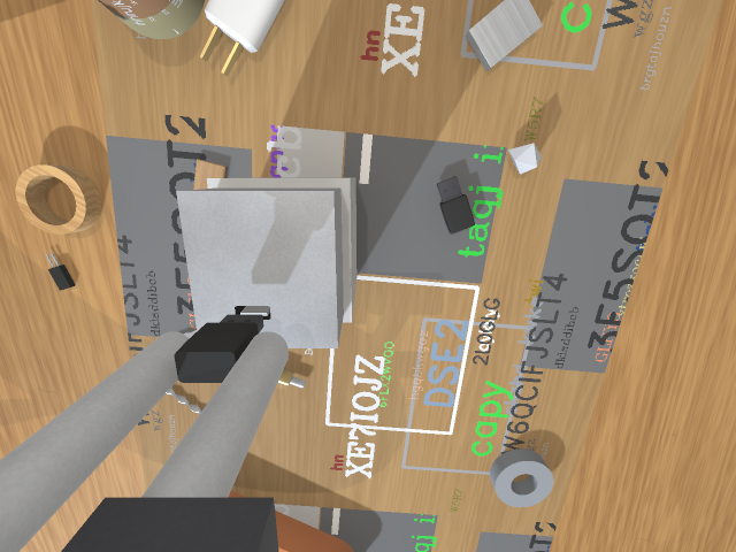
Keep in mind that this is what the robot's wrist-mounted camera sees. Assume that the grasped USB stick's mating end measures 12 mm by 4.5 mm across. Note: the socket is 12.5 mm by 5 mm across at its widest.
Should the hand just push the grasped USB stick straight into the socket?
Yes. It's lined up and straight, so push it straight in.

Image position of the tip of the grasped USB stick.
(245, 320)

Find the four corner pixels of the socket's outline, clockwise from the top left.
(234, 306), (269, 306), (271, 319), (236, 319)

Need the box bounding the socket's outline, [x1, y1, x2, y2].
[234, 306, 271, 319]

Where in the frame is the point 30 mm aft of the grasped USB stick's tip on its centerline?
(208, 364)

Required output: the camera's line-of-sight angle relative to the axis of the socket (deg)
27 degrees

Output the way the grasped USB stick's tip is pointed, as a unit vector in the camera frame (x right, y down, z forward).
[0.00, -0.29, 0.96]

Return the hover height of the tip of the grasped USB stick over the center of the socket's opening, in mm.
8 mm

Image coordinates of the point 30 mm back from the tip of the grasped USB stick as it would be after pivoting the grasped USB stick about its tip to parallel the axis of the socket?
(208, 364)

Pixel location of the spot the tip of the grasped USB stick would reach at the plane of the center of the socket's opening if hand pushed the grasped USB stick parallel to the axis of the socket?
(252, 312)

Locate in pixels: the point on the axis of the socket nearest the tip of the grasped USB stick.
(246, 320)

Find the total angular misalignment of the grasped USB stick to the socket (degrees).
0 degrees
